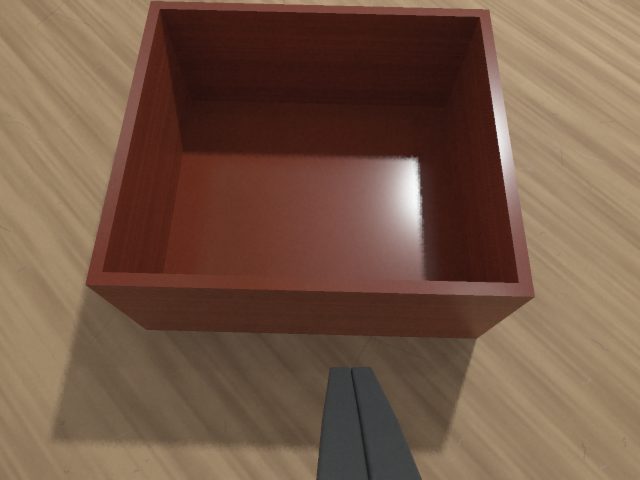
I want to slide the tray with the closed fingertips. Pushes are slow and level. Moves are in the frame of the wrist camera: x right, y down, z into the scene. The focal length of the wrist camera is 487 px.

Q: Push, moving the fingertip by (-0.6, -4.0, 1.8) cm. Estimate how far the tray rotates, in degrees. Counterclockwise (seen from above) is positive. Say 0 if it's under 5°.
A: 0

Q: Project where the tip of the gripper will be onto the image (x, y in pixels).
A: (328, 245)

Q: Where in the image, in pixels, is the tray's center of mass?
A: (315, 181)

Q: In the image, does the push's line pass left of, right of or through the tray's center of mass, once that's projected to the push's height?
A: Through it

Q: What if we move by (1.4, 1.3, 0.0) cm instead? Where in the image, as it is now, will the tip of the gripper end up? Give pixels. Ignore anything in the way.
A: (398, 432)
